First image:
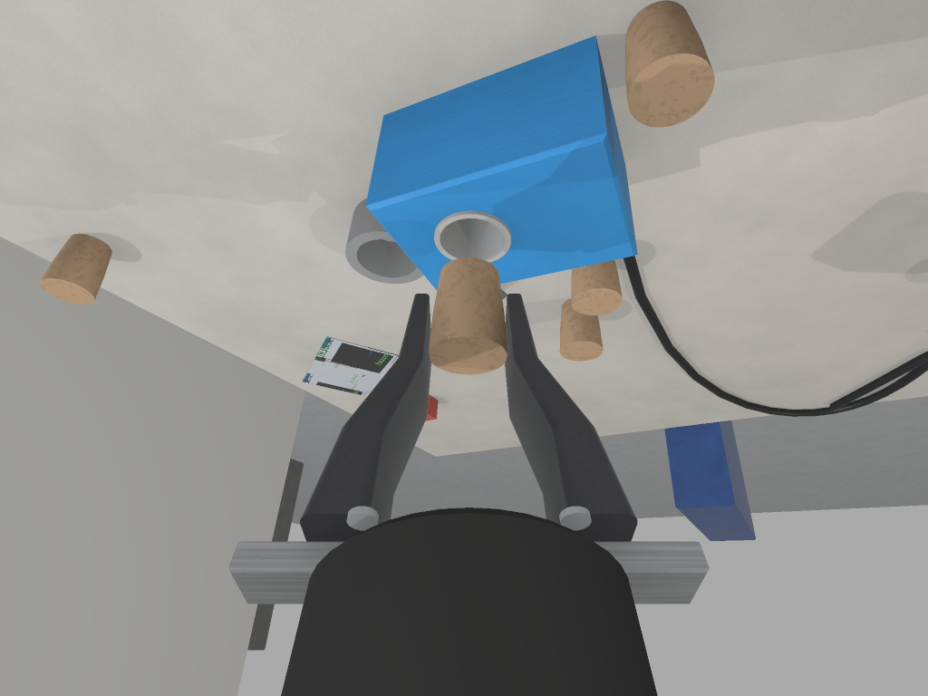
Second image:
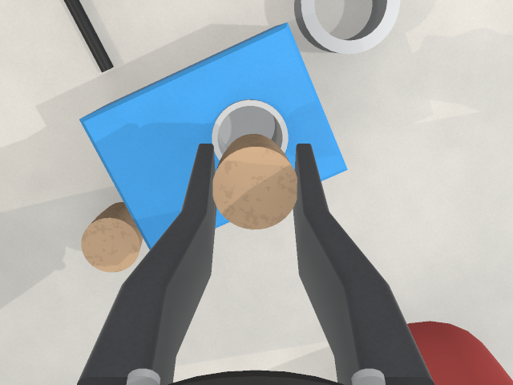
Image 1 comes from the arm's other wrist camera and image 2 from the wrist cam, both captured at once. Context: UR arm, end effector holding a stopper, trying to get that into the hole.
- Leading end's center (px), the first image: (469, 276)
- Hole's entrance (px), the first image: (472, 241)
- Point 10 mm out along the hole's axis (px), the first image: (471, 263)
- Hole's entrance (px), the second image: (250, 138)
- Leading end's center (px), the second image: (253, 163)
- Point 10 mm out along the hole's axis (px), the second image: (251, 143)
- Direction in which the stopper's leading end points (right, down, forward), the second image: [-0.02, -0.29, 0.96]
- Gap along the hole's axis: 18.8 mm
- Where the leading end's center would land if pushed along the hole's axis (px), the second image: (250, 151)
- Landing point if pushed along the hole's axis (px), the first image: (472, 231)
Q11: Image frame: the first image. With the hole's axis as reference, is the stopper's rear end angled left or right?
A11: Right
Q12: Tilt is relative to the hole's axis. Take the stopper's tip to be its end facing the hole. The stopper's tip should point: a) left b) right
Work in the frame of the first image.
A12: b
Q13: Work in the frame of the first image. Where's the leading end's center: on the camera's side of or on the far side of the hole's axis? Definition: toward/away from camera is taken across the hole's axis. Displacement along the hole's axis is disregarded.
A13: Camera's side
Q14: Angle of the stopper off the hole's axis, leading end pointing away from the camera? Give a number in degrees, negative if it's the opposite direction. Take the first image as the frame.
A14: 1
